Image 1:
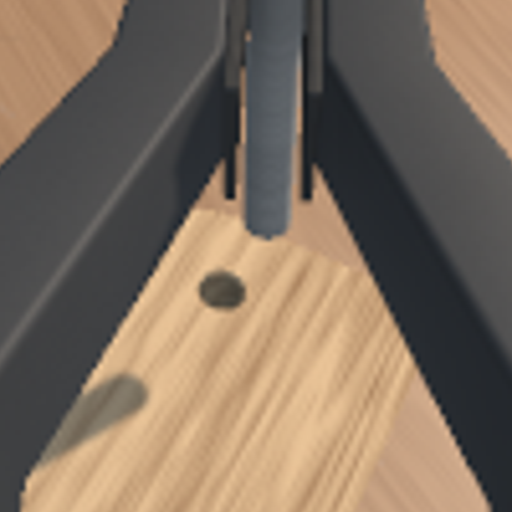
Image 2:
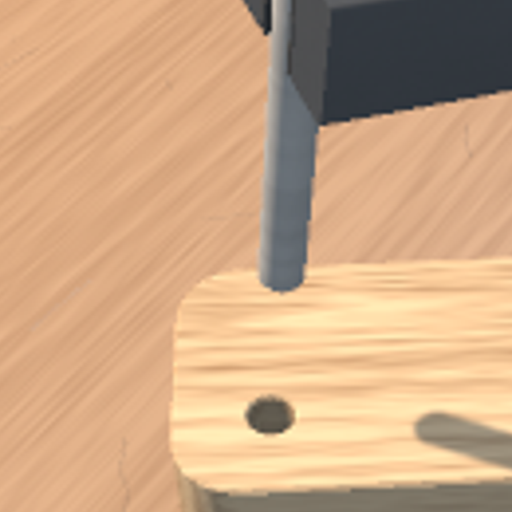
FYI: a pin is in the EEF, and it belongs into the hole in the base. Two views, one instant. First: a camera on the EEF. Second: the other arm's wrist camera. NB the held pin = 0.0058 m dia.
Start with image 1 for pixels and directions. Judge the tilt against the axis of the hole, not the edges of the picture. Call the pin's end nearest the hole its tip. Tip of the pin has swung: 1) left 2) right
2

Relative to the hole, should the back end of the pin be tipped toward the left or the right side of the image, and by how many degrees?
Toward the right side, 8 degrees

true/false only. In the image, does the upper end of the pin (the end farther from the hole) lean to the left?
true

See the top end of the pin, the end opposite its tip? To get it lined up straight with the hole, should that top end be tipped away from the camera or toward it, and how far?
Away from the camera, 4 degrees.

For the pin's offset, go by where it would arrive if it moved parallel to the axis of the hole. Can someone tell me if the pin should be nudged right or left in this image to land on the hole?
It should be nudged left.

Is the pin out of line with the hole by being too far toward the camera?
Yes

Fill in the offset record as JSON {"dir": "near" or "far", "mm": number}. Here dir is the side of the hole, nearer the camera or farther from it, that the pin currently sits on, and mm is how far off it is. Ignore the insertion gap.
{"dir": "near", "mm": 2.9}
